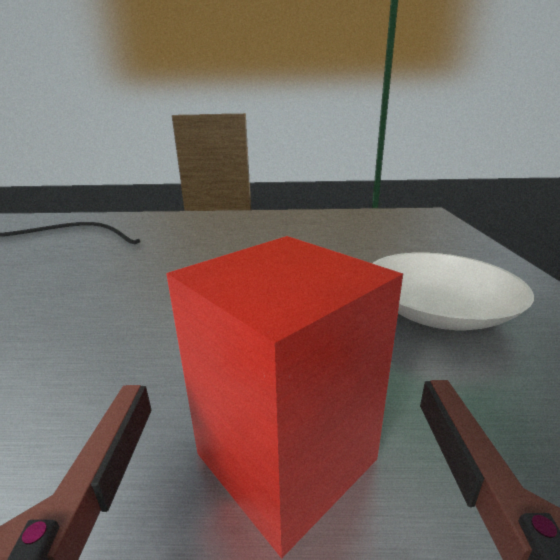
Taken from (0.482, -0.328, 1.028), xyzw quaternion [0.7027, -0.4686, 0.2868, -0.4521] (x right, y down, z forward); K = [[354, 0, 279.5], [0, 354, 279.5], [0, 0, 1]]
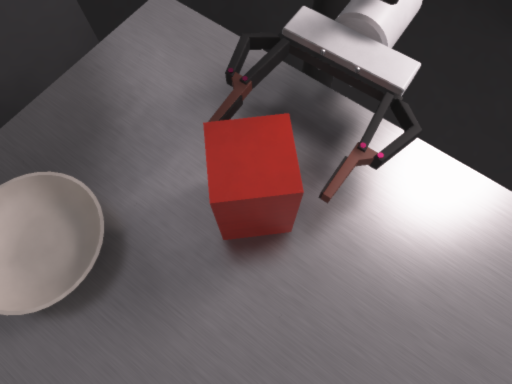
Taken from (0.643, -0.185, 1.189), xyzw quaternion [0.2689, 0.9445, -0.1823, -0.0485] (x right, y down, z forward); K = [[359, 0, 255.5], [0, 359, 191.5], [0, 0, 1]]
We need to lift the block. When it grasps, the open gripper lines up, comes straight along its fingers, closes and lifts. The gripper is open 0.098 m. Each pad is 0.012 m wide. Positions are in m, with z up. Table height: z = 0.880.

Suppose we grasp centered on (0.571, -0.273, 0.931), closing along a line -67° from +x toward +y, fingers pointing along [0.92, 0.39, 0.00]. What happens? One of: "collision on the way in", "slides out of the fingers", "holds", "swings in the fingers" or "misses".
slides out of the fingers
